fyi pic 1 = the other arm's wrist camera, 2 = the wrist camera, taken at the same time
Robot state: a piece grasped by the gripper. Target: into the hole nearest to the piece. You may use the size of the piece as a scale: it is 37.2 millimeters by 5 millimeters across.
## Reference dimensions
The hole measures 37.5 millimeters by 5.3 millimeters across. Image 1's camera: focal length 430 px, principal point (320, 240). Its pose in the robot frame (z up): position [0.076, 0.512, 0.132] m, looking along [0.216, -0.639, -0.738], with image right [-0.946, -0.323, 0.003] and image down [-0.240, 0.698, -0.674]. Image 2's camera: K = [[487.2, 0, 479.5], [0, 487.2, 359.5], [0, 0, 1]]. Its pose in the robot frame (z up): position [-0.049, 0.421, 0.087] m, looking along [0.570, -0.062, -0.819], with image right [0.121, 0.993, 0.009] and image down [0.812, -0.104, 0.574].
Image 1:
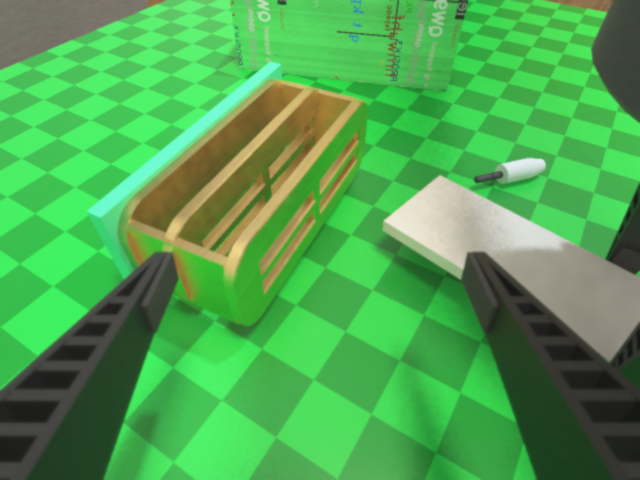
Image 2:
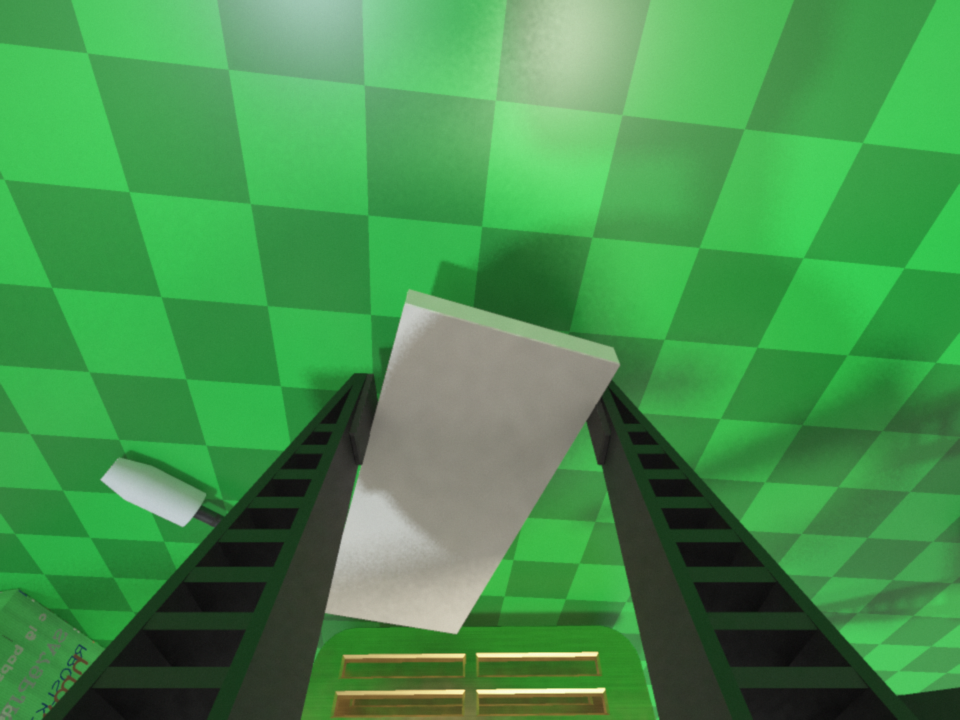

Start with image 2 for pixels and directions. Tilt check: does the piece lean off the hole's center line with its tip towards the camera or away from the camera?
Away

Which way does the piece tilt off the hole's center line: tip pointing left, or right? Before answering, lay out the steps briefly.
Tip at (392, 614)
50 mm back along its center line: (440, 503)
If it were straight, that would be at (368, 494)
The difference has a component of 68.1 px right
At about 4.68 px/mm, that's 68.1 / 4.68 = 14.6 mm
Its tail end leans asin(14.6 / 50) = 17° that way, so its tip points left
Answer: Left
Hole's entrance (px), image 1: (340, 179)
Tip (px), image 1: (412, 201)
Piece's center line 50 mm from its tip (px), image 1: (533, 269)
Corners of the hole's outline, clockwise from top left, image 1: (357, 149), (357, 159), (320, 212), (320, 202)
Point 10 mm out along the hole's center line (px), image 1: (362, 186)
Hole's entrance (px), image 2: (402, 665)
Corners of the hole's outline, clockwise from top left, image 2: (344, 657), (463, 656), (462, 674), (340, 676)
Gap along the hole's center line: 31.0 mm
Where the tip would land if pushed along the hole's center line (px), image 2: (402, 666)
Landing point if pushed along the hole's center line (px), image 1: (340, 179)
